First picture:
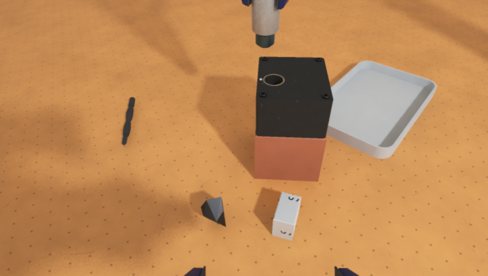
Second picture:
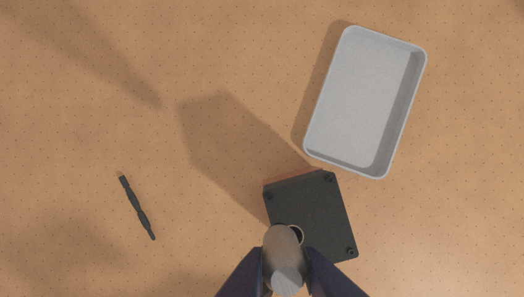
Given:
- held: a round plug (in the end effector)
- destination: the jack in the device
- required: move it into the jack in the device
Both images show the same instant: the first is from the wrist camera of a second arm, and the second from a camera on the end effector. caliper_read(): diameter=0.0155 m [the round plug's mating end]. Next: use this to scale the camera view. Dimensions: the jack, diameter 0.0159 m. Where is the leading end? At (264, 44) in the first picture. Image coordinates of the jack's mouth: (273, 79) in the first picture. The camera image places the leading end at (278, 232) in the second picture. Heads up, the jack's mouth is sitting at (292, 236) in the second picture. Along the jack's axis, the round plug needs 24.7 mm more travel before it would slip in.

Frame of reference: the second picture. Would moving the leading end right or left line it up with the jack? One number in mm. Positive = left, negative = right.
-9.1
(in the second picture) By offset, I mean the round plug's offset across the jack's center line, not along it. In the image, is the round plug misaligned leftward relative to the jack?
Yes
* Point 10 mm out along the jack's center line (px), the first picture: (274, 69)
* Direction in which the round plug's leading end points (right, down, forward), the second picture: [0.01, -0.04, 1.00]
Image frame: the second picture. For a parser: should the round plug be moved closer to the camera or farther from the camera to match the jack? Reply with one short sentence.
It should be moved farther from the camera.
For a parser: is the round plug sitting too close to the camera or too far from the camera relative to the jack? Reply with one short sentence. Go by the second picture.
It is too close to the camera.
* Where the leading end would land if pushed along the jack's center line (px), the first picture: (264, 71)
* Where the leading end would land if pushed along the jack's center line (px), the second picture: (277, 222)
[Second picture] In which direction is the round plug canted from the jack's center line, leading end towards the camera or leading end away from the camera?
Towards
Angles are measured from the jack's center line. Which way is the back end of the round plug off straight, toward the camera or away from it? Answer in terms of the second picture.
Away from the camera, by 5°.
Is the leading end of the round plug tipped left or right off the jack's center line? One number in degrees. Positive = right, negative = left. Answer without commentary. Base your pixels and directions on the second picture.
0
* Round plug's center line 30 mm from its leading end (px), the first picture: (265, 8)
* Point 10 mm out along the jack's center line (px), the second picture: (293, 241)
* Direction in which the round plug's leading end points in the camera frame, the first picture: [0.03, 0.69, 0.72]
